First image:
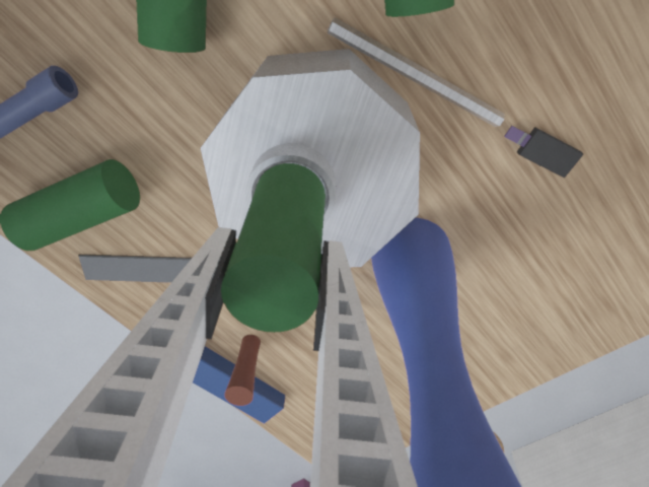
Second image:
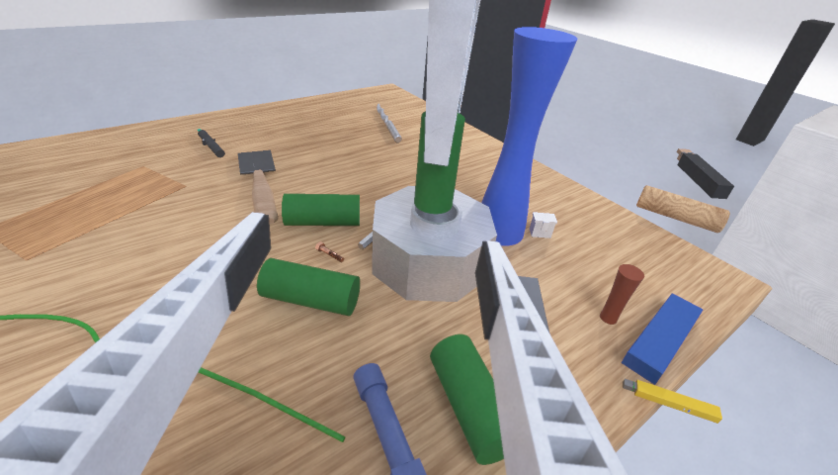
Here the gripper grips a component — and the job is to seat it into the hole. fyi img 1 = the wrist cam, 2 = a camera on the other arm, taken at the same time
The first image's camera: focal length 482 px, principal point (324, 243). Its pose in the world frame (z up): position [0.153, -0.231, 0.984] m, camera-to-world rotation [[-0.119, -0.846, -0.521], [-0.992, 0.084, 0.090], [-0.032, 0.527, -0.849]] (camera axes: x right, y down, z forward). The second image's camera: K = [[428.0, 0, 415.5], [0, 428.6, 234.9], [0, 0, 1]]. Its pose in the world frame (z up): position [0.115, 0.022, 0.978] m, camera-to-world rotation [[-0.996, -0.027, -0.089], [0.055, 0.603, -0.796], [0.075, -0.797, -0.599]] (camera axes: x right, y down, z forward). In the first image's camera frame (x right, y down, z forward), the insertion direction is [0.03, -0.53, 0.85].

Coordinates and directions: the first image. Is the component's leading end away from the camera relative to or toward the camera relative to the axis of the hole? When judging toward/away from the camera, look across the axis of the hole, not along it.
Toward
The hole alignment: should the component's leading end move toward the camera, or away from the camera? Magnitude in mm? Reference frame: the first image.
3 mm away
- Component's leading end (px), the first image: (290, 195)
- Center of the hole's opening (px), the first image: (290, 197)
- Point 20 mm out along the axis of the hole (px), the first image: (284, 225)
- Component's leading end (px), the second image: (433, 203)
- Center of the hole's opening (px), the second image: (436, 209)
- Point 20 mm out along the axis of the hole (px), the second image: (440, 182)
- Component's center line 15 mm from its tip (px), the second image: (435, 182)
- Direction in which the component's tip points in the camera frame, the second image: [-0.07, 0.80, 0.60]
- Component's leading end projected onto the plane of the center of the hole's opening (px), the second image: (432, 208)
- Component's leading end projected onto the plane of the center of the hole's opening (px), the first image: (291, 190)
